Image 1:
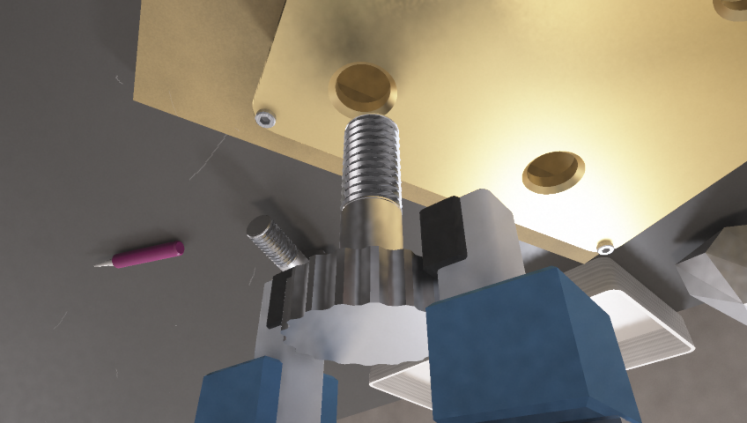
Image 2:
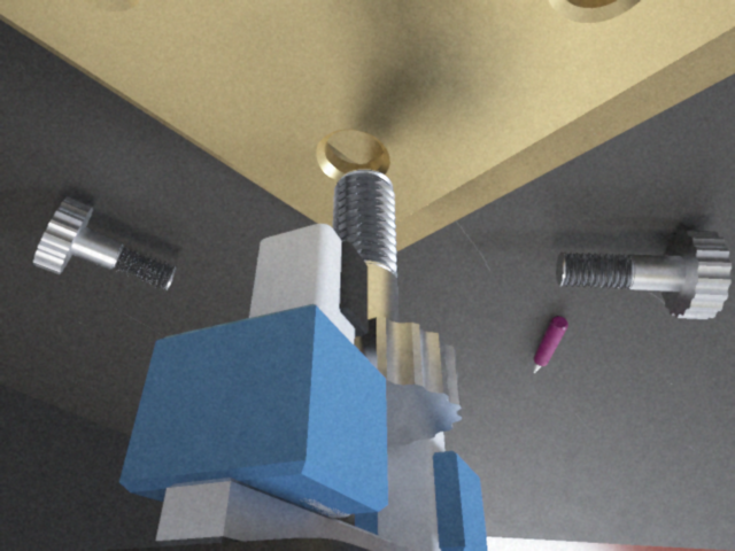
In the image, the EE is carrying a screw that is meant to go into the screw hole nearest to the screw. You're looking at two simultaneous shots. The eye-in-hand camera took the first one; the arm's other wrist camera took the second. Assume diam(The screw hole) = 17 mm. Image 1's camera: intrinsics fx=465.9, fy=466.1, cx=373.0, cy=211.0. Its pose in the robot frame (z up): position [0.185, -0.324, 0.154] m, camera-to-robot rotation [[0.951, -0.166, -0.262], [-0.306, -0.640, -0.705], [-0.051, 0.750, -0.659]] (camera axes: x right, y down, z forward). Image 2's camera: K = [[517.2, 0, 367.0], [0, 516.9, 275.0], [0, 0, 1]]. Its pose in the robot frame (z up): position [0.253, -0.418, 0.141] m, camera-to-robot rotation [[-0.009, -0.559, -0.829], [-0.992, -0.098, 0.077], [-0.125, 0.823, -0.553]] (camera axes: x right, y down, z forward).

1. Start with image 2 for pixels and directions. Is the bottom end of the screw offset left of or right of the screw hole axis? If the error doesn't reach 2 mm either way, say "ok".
Right

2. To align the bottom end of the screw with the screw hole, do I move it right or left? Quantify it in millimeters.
Left, 4.5 mm

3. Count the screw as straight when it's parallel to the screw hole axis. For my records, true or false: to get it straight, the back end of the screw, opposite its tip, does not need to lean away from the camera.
False

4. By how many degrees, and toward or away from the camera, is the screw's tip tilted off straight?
2 degrees, away from the camera.

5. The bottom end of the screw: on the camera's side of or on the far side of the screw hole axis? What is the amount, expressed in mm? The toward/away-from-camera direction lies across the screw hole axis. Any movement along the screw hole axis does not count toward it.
Camera's side, 2.7 mm

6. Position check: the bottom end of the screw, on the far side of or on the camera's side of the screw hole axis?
Camera's side
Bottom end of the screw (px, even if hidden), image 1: (371, 131)
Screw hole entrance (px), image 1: (362, 92)
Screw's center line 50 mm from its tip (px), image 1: (371, 289)
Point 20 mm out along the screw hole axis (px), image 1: (357, 135)
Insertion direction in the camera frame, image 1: [0.05, -0.75, 0.66]
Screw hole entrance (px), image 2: (353, 158)
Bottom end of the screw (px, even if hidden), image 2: (364, 189)
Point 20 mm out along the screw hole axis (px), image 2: (342, 212)
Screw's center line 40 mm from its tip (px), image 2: (363, 322)
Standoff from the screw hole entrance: 13.1 mm
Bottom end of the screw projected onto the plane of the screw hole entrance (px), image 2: (370, 154)
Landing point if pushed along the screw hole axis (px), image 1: (373, 104)
